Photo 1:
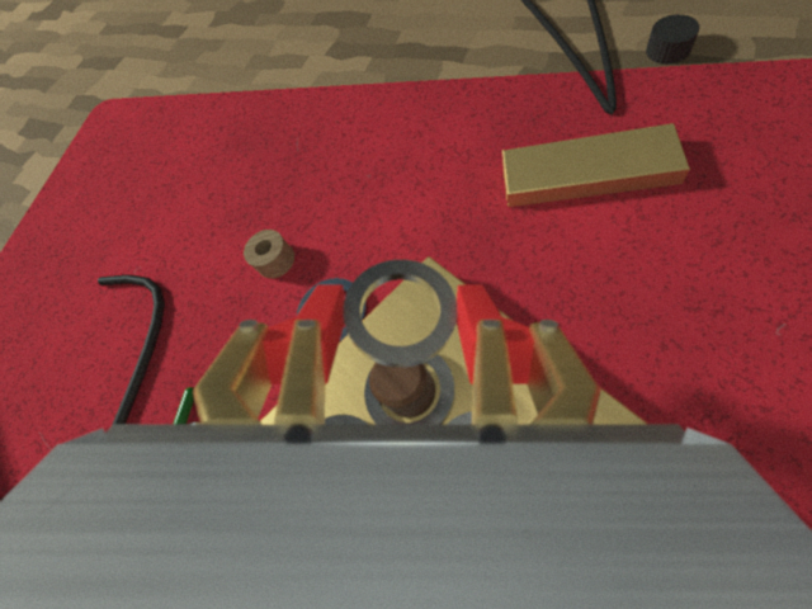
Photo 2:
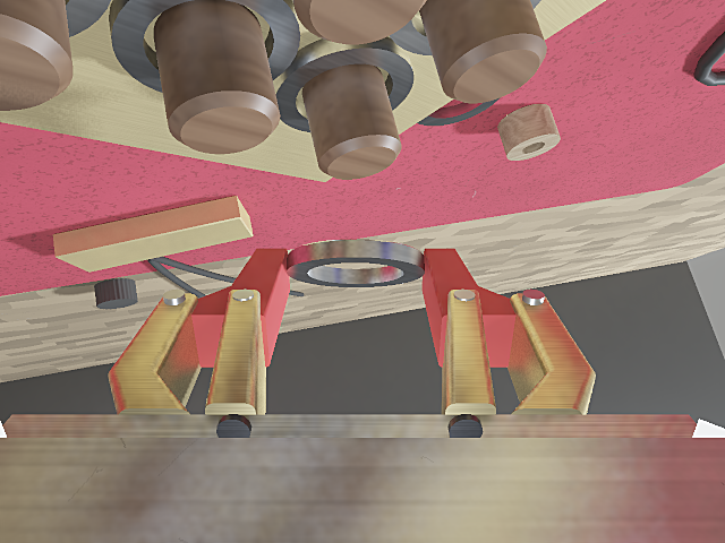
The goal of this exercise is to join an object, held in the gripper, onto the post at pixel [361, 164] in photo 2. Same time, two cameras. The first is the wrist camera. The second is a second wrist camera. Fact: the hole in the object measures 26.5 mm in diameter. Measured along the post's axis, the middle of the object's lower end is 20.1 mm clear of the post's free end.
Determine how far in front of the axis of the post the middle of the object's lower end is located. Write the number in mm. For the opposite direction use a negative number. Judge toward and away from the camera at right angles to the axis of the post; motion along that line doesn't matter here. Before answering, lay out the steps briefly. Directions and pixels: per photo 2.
Photo 2: leading end at [355, 258], post at [361, 164]
Photo 1: leading end at [400, 314], post at [396, 376]
Let g be the gap along the axis, d the offset away from photo 2's camera, and s the offset to the right in photo 2
s ≈ -7.6 mm
In photo 2 it looks 24.5 mm out along the axis: 0.91 g + 0.41 d + 0.01 s = 24.5
In photo 1 it looks 15.3 mm across the axis (right is positive): 0.6 d - 0.8 s = 15.3
Solving: g = 20.1 mm, d = 15.4 mm
Answer: -15.4
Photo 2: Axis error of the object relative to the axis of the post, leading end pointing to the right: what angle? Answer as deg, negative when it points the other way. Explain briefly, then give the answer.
Leading end at [355, 258]
10 mm back along its center line: [355, 293]
If it were straight, that would be at [363, 292]
The difference has a component of 8.3 px to the left
At about 3.64 px/mm, that's 8.3 / 3.64 = 2.3 mm
Its rear end leans asin(2.3 / 10) = 13° that way, so its leading end points to the right
Answer: 13
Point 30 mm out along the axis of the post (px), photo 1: [372, 349]
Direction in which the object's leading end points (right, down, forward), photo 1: [0.00, 0.43, 0.90]
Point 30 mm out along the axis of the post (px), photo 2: [389, 274]
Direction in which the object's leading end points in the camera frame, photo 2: [0.00, -0.97, 0.22]
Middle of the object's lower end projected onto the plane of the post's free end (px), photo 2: [340, 192]
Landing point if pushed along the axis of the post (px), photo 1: [413, 334]
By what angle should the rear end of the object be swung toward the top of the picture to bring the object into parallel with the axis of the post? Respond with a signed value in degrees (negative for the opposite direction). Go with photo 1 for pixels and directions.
0
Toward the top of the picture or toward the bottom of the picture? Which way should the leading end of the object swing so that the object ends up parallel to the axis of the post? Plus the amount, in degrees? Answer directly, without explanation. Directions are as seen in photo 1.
0 degrees
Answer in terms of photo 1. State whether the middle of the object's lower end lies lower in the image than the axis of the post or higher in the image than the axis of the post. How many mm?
15.8 mm higher
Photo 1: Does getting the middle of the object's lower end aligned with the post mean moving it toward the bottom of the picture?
Yes
